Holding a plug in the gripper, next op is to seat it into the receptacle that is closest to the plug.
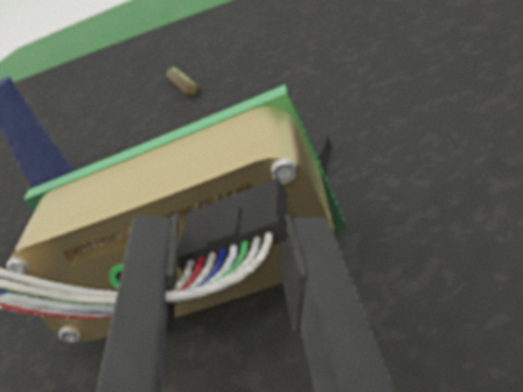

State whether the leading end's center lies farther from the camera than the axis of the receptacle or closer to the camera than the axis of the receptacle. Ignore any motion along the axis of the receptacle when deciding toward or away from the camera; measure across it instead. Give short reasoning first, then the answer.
Leading end at (236, 203), receptacle at (209, 208)
Gap along the axis ≈ 6.9 mm
Pushed straight in, it lands at (236, 189)
Its miss has a component of 19.5 px closer to the camera
Scale that way ≈ 3.09 px/mm
Offset = 19.5 / 3.09 = 6.3 mm
Answer: closer
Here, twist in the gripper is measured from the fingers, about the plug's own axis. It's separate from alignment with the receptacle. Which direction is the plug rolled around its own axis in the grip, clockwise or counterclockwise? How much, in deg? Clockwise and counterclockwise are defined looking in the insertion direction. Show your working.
Across its leading end, its midline runs from (192, 219) to (282, 184)
Square in the fingers, that would run from (185, 198) to (287, 207)
So it's rolled about 32° counterclockwise
Answer: 32° counterclockwise
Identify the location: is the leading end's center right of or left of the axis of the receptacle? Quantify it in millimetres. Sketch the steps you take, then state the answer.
Leading end at (236, 203), receptacle at (209, 208)
Gap along the axis ≈ 6.9 mm
Pushed straight in, it lands at (236, 189)
Its miss has a component of 26.0 px right
Scale that way ≈ 3.66 px/mm
Offset = 26.0 / 3.66 = 7.1 mm
Answer: 7.1 mm right
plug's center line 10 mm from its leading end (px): (232, 227)
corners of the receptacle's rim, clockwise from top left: (160, 216), (250, 182), (259, 199), (170, 232)
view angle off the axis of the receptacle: 33°
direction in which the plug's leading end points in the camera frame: [0.14, -0.42, 0.90]
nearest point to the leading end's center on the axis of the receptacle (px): (208, 222)
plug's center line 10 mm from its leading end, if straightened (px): (236, 224)
